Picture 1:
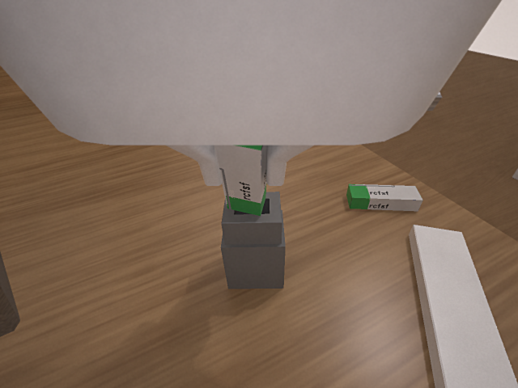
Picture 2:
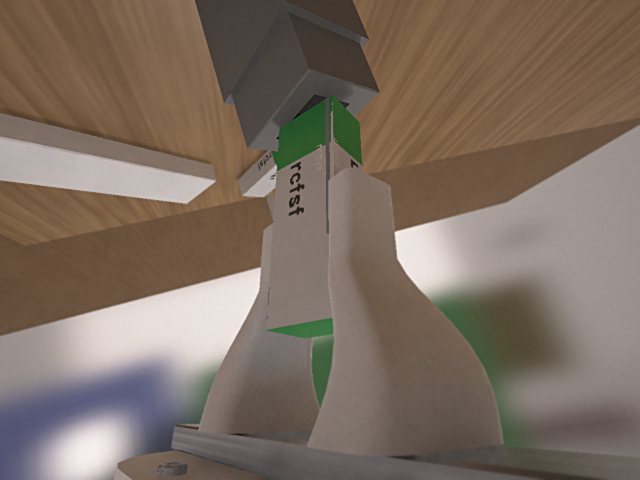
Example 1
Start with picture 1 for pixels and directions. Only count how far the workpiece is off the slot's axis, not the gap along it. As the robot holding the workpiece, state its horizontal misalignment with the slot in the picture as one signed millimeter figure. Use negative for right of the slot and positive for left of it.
+2.7 mm
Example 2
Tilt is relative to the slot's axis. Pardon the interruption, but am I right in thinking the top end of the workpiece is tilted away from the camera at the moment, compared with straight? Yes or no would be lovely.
No
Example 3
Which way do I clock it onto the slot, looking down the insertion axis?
Counterclockwise
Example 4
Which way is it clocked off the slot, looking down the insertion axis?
Clockwise
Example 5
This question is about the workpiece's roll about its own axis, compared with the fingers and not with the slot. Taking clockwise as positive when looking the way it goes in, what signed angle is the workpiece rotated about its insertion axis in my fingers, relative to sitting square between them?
14°
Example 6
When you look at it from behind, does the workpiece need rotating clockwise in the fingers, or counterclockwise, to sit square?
counterclockwise
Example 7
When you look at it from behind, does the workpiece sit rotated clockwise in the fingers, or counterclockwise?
clockwise
